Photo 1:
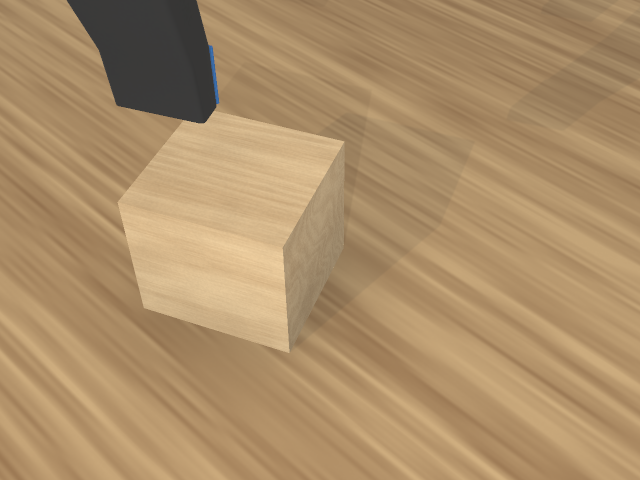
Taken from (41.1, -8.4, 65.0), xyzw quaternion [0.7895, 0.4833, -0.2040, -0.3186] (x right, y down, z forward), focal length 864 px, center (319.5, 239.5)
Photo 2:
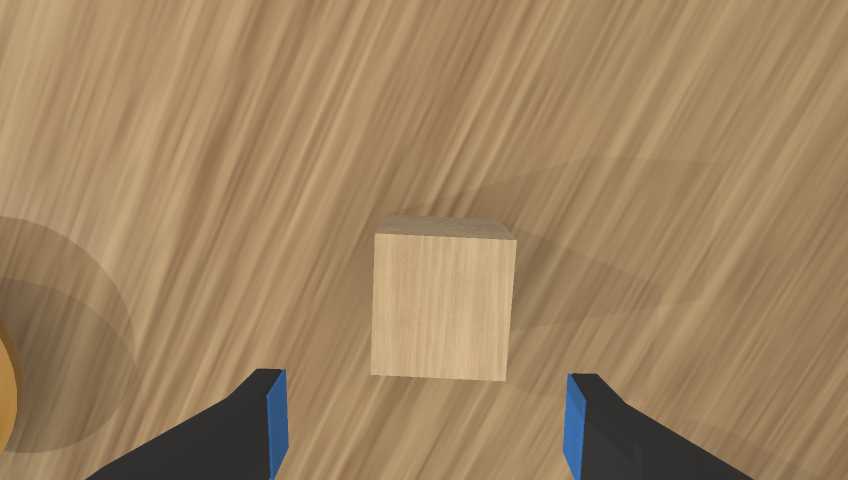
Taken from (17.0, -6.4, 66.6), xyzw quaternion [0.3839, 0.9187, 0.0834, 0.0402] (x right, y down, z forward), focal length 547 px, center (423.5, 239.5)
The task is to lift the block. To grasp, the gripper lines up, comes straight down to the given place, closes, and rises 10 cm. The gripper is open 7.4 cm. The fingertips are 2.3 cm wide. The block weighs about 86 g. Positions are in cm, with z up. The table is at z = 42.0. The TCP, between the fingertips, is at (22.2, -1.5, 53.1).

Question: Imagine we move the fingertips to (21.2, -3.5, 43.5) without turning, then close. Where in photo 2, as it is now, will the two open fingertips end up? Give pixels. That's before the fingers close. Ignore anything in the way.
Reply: (324, 254) and (495, 256)

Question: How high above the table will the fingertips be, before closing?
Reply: 1.5 cm

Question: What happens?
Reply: A finger hits the block on the way in.
